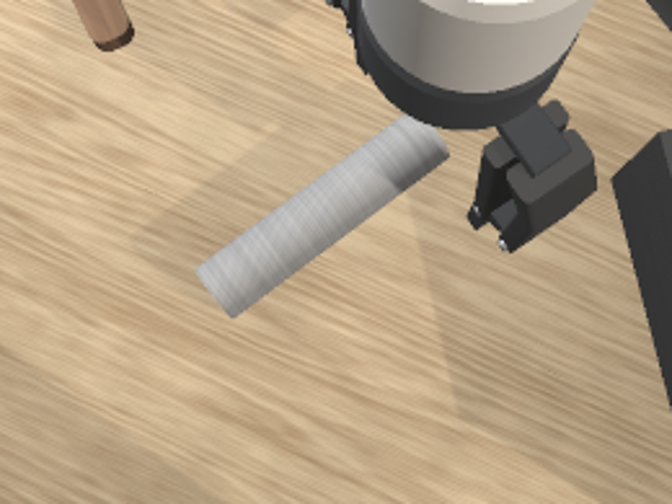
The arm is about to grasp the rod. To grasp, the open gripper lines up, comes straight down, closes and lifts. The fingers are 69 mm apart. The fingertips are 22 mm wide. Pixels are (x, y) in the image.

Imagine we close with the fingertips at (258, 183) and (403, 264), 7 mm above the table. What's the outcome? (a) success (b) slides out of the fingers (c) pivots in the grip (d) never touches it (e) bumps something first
a
